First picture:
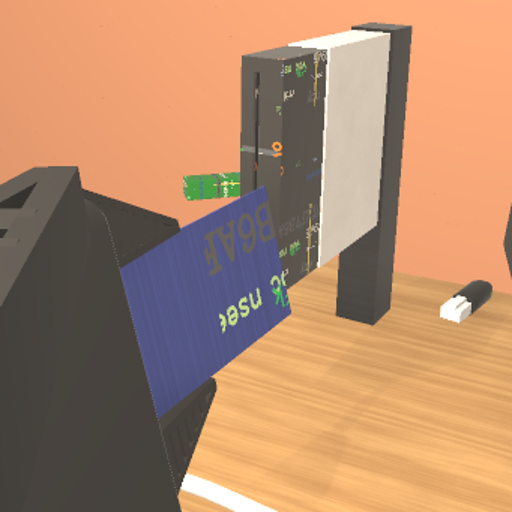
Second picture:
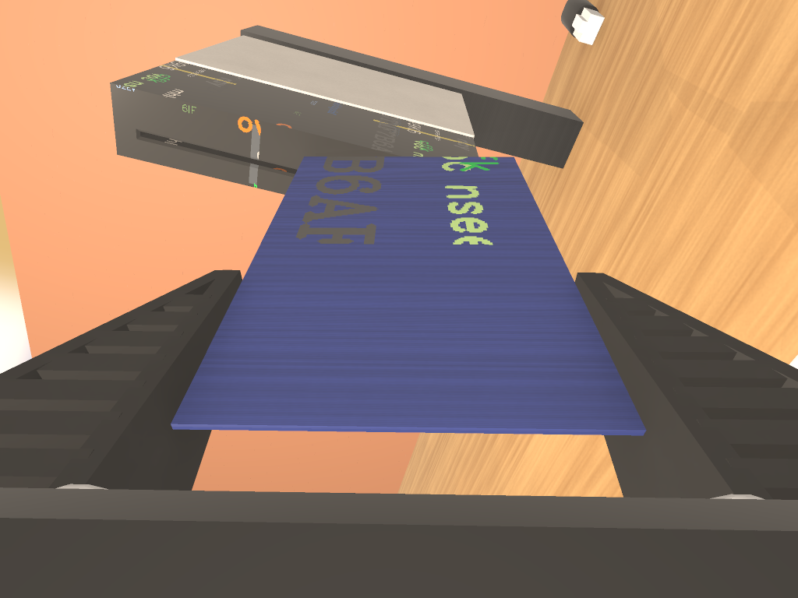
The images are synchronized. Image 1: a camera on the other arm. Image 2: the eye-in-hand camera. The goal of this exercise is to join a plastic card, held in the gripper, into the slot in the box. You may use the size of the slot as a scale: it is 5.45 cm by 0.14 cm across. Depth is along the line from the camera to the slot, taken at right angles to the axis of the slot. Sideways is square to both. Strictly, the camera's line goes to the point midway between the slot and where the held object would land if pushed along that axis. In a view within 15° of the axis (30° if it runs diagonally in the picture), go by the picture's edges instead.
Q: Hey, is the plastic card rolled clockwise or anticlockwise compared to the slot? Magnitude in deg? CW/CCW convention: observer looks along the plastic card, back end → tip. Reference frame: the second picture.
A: 14° anticlockwise
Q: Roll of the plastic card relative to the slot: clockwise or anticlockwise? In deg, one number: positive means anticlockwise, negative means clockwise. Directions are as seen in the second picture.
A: +14
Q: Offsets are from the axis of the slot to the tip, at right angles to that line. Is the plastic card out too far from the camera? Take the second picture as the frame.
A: No
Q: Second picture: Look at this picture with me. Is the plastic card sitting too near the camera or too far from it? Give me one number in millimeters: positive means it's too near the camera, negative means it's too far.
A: +24.2 mm
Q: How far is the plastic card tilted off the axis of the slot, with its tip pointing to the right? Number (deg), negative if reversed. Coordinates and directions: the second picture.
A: -3
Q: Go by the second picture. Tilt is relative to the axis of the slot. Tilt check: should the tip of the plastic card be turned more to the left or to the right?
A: right
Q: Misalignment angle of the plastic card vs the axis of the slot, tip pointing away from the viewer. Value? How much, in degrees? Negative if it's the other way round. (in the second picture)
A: -1
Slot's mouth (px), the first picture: [255, 143]
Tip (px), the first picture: [278, 250]
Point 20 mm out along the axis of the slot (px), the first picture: [228, 154]
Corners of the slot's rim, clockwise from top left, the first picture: [255, 76], [258, 76], [256, 207], [253, 207]
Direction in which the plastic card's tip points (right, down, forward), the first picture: [0.51, -0.30, 0.80]
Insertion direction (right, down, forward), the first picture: [0.48, -0.28, 0.83]
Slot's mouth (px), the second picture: [244, 160]
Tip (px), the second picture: [408, 158]
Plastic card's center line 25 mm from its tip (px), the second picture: [408, 199]
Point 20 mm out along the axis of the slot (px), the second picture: [217, 188]
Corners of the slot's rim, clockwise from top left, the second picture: [142, 132], [342, 181], [341, 186], [142, 138]
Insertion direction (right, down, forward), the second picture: [0.04, -0.56, 0.83]
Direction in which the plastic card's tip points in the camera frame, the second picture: [0.02, -0.60, 0.80]
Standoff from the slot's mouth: 0.8 mm
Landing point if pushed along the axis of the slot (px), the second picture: [408, 157]
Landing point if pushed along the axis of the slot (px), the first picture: [279, 249]
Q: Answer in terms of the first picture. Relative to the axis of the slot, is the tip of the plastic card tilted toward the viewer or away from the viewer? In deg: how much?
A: 3° toward
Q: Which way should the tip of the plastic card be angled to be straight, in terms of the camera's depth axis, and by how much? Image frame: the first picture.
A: Away from the camera, 3°
